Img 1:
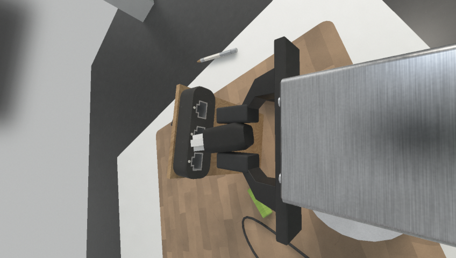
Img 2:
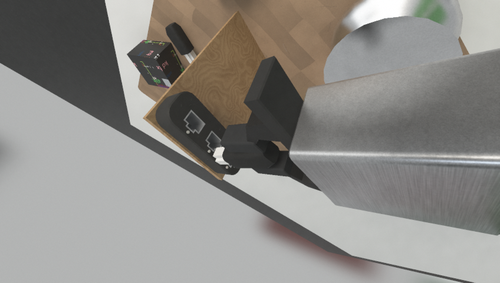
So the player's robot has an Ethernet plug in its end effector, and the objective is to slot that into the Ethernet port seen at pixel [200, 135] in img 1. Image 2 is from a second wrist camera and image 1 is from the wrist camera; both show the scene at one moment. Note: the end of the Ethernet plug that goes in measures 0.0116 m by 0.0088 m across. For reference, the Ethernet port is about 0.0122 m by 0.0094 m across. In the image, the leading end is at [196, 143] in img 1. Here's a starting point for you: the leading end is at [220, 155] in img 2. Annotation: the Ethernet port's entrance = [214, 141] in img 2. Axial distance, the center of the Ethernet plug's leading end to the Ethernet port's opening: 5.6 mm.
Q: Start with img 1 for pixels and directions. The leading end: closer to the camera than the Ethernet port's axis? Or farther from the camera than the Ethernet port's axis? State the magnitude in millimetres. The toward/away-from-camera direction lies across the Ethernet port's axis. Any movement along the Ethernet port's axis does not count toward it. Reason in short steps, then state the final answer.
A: Img 1: leading end at [196, 143], Ethernet port at [200, 135]
Img 2: leading end at [220, 155], Ethernet port at [214, 141]
Let g be the gap along the axis, d the offset away from img 1's camera, and s the offset downward in img 1
s ≈ 6.1 mm
In img 1 it looks -2.8 mm out along the axis: 0.64 g + 0.77 d - 0.02 s = -2.8
In img 2 it looks 10.2 mm across the axis (down is positive): -0.82 d + 0.58 s = 10.2
Solving: g = 5.6 mm, d = -8.1 mm
Answer: 8.1 mm closer
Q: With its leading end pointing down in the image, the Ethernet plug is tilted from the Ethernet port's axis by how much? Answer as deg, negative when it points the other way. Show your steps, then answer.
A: Leading end at [196, 143]
30 mm back along its center line: [226, 138]
If it were straight, that would be at [226, 144]
The difference has a component of 6.4 px up in the image
At about 1.56 px/mm, that's 6.4 / 1.56 = 4.1 mm
Its tail end leans asin(4.1 / 30) = 8° that way, so its leading end points down in the image
Answer: 8
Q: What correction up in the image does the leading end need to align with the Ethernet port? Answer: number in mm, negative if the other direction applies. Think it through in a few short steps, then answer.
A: Leading end at [196, 143], Ethernet port at [200, 135]
Gap along the axis ≈ 5.6 mm
Pushed straight in, it lands at [191, 142]
Its miss has a component of 7.8 px down in the image
Scale that way ≈ 1.27 px/mm
Offset = 7.8 / 1.27 = 6.1 mm
Answer: 6.1
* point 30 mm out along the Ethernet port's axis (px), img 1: [228, 135]
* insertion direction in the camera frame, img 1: [-0.75, 0.02, 0.66]
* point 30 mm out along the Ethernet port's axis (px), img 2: [245, 140]
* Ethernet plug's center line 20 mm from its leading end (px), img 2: [238, 154]
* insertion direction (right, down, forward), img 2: [-0.75, 0.02, 0.66]
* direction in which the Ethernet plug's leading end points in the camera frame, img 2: [-0.67, 0.10, 0.73]
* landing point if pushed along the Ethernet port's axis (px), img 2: [215, 155]
